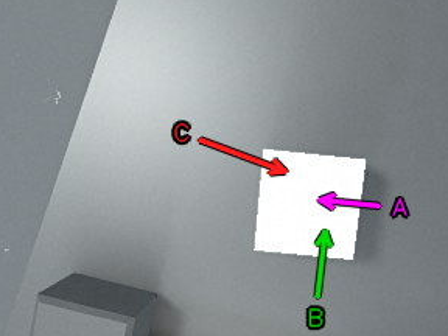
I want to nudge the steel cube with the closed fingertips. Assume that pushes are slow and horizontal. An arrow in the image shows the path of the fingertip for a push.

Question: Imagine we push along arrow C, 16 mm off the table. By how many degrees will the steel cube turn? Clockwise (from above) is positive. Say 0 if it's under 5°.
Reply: 13
